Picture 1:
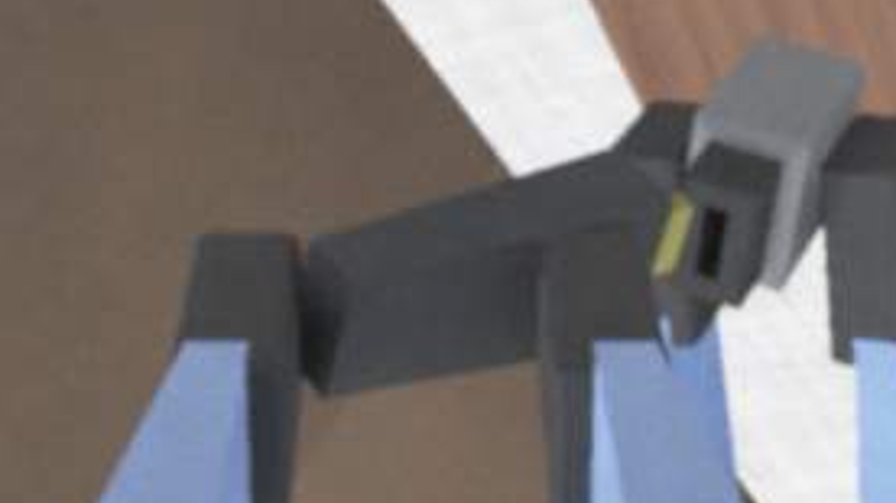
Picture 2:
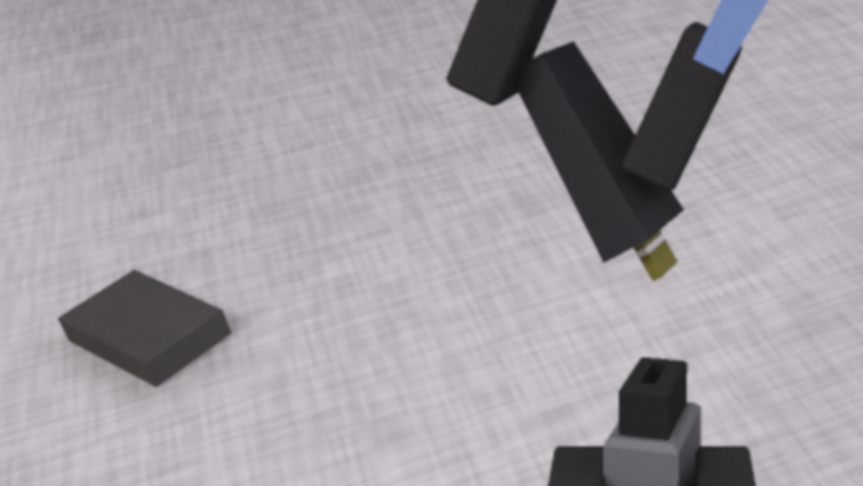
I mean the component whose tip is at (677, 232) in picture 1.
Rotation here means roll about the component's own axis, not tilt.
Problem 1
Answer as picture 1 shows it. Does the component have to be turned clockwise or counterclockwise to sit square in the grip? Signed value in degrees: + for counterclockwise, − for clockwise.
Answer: 21
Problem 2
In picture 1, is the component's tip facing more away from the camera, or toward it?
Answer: away
